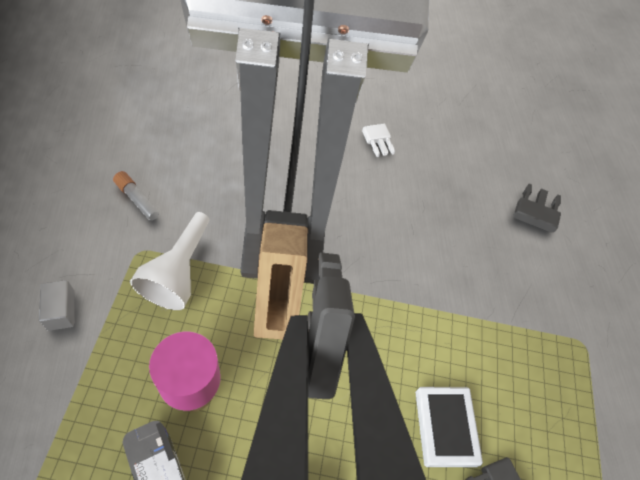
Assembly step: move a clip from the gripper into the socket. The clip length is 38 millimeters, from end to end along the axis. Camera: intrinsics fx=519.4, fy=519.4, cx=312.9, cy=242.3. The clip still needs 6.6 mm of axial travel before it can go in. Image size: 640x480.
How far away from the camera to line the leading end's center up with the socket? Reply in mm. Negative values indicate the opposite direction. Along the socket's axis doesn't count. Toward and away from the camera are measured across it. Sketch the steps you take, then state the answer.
Leading end at (323, 287), socket at (278, 298)
Gap along the axis ≈ 6.6 mm
Pushed straight in, it lands at (322, 276)
Its miss has a component of 23.9 px nearer to the camera
Scale that way ≈ 2.02 px/mm
Offset = 23.9 / 2.02 = 11.8 mm
Answer: 11.8

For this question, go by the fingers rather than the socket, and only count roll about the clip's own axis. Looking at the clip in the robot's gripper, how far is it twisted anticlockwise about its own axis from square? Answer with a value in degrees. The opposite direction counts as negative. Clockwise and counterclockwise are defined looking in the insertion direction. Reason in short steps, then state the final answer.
Across its leading end, its midline runs from (313, 286) to (332, 288)
Square in the fingers, that would run from (313, 287) to (332, 286)
So it's rolled about 11° clockwise
Answer: -11

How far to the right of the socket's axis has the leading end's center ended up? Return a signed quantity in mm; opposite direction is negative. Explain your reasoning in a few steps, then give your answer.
Leading end at (323, 287), socket at (278, 298)
Gap along the axis ≈ 6.6 mm
Pushed straight in, it lands at (322, 276)
Its miss has a component of 43.1 px to the right
Scale that way ≈ 2.58 px/mm
Offset = 43.1 / 2.58 = 16.7 mm
Answer: 16.7

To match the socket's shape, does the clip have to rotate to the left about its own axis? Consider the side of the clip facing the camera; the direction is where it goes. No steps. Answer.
yes

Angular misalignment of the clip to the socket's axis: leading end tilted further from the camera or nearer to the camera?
further

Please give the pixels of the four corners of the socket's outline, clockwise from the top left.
(271, 263), (293, 265), (285, 331), (265, 329)

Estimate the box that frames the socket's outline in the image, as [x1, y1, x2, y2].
[265, 263, 293, 331]

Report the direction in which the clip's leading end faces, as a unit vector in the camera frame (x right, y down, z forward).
[-0.03, -0.50, 0.86]

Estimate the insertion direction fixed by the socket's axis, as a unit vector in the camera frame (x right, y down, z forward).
[0.00, -0.56, 0.83]
